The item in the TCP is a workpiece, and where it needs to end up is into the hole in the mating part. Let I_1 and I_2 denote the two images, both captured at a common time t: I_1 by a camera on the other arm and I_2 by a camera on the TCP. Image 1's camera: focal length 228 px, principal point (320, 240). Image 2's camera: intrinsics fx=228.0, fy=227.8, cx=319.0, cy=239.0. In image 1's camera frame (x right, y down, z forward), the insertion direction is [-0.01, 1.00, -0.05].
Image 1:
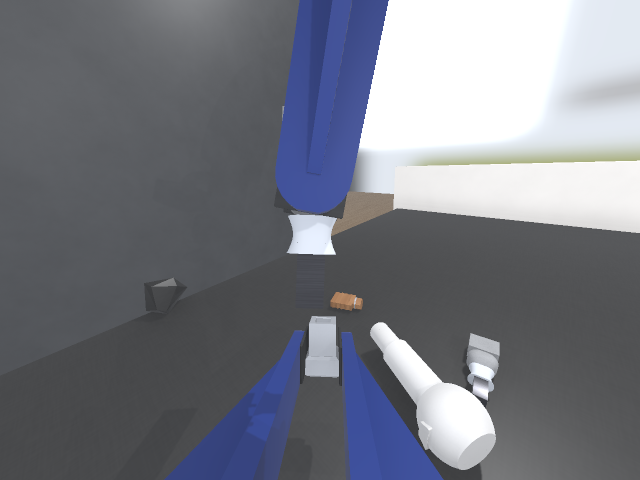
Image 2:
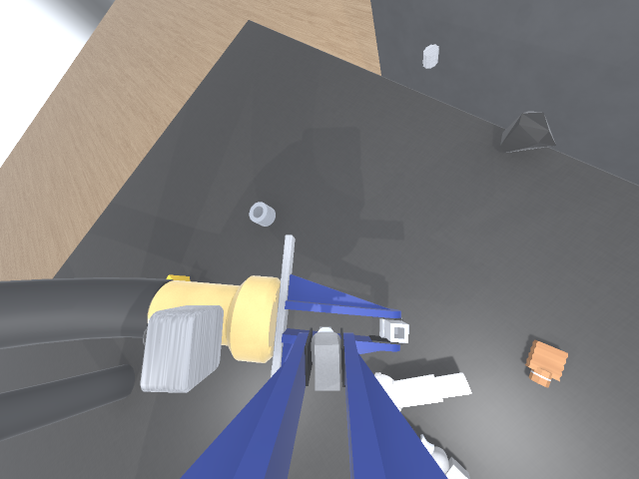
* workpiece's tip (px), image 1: (309, 305)
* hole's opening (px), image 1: (323, 319)
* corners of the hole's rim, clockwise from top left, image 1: (316, 317), (330, 317), (330, 322), (315, 322)
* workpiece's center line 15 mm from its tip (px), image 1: (311, 249)
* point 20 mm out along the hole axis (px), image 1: (323, 279)
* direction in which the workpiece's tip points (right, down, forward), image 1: [-0.03, 1.00, -0.02]
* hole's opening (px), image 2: (399, 333)
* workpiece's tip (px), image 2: (325, 332)
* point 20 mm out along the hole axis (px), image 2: (411, 341)
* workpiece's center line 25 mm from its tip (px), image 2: (326, 346)
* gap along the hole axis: 20 mm
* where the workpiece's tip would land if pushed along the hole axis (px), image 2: (324, 325)
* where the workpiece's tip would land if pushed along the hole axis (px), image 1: (309, 379)
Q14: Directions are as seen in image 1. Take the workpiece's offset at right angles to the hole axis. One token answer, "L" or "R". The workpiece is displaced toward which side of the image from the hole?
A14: L
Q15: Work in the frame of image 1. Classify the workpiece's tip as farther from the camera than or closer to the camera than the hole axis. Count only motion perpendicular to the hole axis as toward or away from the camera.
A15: closer
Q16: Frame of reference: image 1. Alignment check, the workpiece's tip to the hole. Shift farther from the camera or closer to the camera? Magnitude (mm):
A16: 53 mm farther
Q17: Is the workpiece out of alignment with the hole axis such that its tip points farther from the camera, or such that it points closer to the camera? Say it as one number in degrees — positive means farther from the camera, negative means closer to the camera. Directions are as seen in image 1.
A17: 1
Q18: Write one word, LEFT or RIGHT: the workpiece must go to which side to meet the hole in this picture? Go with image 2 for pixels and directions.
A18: RIGHT
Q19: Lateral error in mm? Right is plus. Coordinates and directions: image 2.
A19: -53 mm
